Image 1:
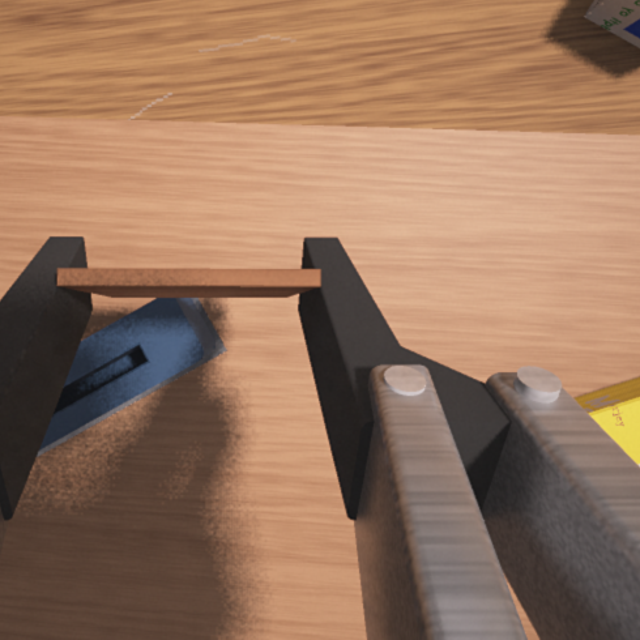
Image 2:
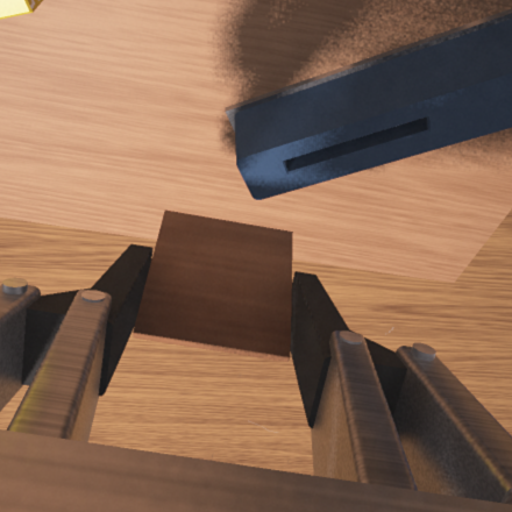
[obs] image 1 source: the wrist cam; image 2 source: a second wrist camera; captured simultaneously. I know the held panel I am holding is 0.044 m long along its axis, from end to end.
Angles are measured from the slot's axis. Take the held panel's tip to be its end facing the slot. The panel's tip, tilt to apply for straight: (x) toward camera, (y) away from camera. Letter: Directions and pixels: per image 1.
x
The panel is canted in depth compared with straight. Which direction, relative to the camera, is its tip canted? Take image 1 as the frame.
Away from the camera
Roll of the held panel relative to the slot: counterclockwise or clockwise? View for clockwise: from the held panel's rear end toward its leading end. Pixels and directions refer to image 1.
Clockwise
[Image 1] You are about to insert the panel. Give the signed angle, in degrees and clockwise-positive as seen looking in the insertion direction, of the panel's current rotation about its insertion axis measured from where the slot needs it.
+29°
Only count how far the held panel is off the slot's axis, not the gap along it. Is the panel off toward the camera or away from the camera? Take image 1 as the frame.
toward the camera
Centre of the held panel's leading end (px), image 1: [198, 291]
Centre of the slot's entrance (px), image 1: [71, 393]
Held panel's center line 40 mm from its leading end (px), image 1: [190, 279]
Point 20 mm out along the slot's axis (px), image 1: [36, 408]
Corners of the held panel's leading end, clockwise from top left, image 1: [111, 285], [286, 286], [286, 298], [111, 297]
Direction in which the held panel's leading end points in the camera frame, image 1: [-0.01, 0.10, 0.99]
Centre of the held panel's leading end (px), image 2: [228, 223]
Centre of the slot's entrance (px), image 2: [354, 146]
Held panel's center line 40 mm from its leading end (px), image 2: [213, 335]
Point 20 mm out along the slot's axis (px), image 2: [368, 192]
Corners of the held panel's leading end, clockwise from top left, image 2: [164, 209], [292, 231], [290, 236], [164, 215]
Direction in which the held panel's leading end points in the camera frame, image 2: [0.10, -0.75, 0.65]
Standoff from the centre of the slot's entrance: 11 mm
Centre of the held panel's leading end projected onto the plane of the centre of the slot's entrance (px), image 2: [228, 198]
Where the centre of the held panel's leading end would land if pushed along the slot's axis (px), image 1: [205, 292]
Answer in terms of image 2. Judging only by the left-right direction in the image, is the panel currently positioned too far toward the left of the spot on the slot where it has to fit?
Yes
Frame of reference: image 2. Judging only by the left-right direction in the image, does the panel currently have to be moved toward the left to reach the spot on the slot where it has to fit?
No
